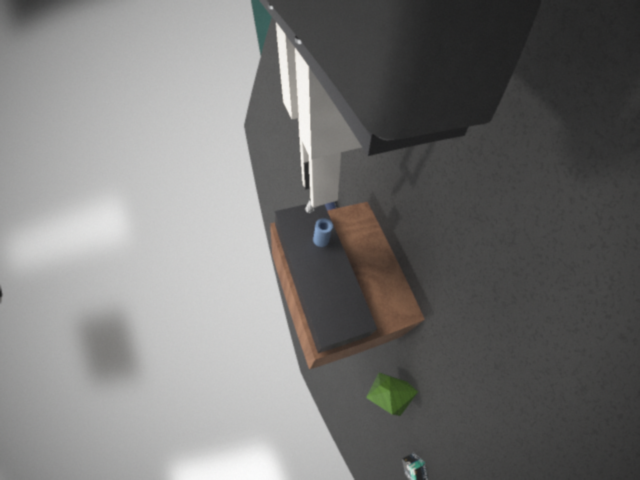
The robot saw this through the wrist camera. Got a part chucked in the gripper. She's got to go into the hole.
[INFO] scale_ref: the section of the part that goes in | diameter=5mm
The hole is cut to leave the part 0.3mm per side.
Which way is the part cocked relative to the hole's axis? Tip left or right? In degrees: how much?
Hard to tell from this view: probably between 32° left and 1° left. I'd look again from closer, or from another side.
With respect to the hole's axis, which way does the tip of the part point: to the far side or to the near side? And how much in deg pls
Unclear from this view: somewhere between 8° to the near side and 30° to the far side. A closer look or another angle would help.
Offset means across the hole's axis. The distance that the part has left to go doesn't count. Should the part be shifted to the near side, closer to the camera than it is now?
Yes
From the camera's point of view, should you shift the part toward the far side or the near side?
The near side
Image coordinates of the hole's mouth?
[324, 225]
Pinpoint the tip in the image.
[309, 209]
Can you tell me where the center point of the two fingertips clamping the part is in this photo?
[319, 192]
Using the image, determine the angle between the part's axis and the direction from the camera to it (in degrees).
32
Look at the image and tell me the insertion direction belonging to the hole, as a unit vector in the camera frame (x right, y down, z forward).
[-0.10, 0.51, 0.85]
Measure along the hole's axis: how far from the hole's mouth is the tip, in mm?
5 mm
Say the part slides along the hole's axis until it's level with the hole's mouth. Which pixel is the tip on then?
[308, 214]
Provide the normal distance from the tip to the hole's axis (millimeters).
12
